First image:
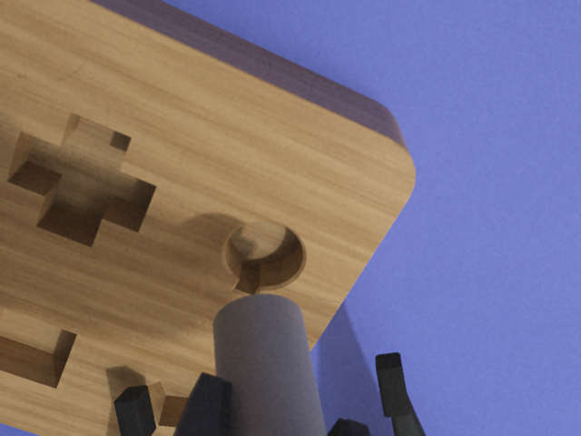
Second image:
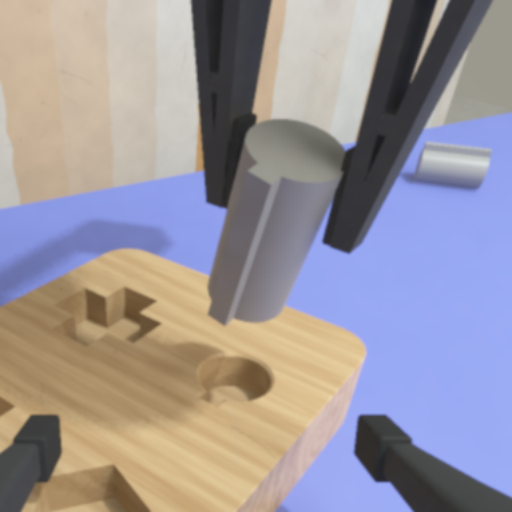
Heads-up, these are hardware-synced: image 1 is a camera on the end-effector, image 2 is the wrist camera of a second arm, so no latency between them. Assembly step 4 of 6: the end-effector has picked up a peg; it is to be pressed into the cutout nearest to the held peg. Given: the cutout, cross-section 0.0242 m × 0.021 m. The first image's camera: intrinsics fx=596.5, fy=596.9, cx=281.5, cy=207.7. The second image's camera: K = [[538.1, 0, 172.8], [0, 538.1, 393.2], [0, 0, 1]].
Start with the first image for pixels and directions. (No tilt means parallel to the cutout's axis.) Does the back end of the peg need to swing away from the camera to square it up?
No
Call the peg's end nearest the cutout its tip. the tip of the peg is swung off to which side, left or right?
left
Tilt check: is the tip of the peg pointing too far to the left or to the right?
left
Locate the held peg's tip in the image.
(258, 322)
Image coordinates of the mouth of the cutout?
(264, 256)
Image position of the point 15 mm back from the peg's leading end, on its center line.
(266, 381)
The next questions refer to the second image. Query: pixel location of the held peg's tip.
(246, 291)
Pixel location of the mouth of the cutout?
(235, 375)
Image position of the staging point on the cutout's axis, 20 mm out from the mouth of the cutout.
(243, 316)
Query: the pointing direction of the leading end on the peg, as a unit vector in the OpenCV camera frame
[-0.13, 0.54, 0.83]
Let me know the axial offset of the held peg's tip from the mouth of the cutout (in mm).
27.4 mm
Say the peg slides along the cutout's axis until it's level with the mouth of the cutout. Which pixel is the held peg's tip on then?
(235, 375)
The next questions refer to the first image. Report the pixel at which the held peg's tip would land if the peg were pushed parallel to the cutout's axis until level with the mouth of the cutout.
(264, 256)
